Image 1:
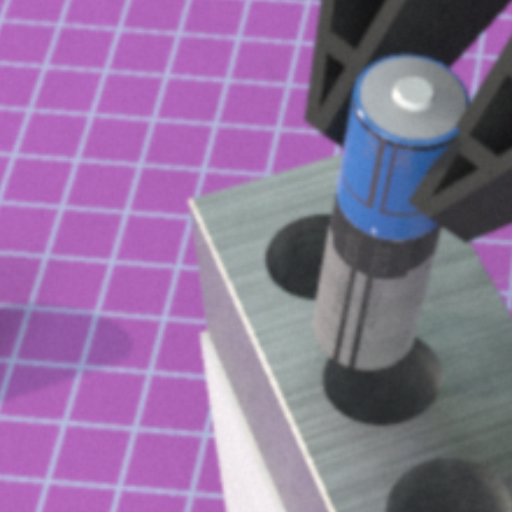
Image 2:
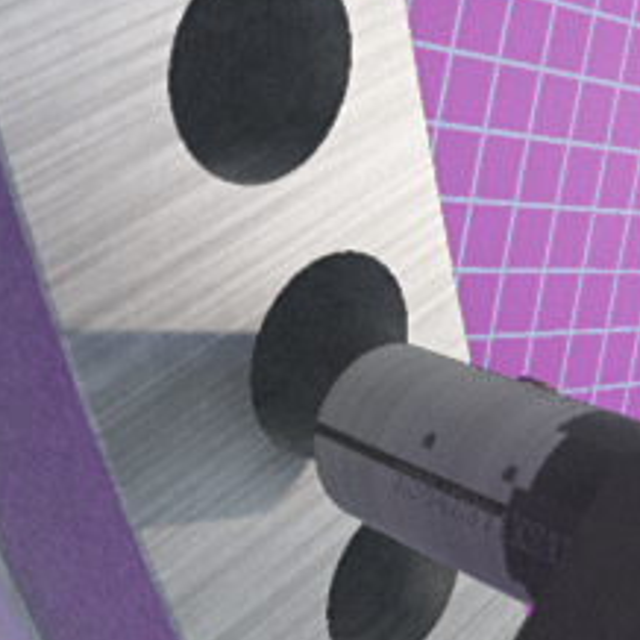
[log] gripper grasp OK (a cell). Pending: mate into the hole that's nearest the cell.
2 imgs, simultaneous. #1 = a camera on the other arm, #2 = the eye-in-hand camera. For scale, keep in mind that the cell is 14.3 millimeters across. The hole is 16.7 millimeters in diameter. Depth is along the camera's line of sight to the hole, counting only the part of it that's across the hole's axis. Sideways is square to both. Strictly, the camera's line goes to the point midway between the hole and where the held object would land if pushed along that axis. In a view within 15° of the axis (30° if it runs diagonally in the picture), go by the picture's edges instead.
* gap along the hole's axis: 4.0 mm
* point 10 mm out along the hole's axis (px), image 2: (426, 394)
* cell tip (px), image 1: (364, 328)
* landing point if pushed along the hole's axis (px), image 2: (352, 416)
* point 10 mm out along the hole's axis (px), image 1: (380, 331)
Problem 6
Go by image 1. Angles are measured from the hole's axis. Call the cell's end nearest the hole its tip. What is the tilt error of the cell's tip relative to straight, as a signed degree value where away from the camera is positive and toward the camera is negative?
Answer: +5°
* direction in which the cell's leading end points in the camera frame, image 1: [-0.18, 0.61, 0.77]
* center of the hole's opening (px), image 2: (333, 356)
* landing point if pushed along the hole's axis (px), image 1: (365, 346)
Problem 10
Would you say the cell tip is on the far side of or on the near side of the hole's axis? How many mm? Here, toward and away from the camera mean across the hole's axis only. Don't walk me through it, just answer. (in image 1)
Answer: 5.6 mm to the far side
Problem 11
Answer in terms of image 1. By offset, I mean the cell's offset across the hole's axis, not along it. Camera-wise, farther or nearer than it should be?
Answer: Farther
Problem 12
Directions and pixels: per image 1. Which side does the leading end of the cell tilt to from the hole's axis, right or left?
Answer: left
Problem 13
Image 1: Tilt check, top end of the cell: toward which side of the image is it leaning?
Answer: Right
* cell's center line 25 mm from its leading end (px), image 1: (386, 220)
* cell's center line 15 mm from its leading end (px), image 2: (515, 486)
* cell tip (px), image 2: (387, 432)
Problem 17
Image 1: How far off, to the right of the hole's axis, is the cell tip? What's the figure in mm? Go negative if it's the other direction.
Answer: -2.2
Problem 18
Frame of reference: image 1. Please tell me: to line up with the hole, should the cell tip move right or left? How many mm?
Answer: 2.2 mm right
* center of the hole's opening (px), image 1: (382, 376)
